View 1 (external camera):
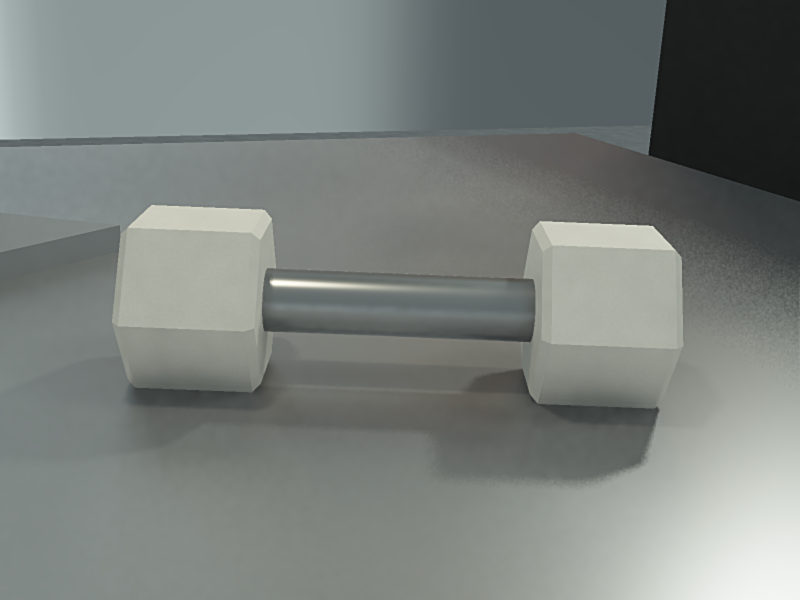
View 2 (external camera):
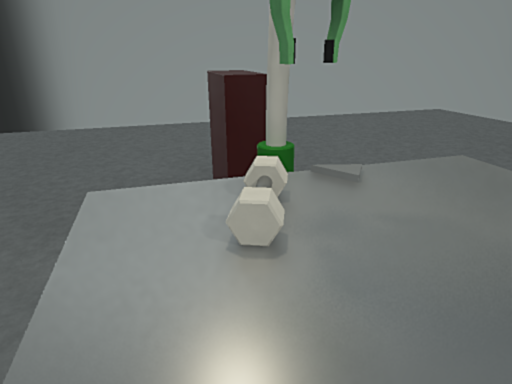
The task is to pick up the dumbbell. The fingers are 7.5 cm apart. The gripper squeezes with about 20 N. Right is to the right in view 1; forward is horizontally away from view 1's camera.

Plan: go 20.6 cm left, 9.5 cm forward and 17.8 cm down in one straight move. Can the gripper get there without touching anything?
Yes.
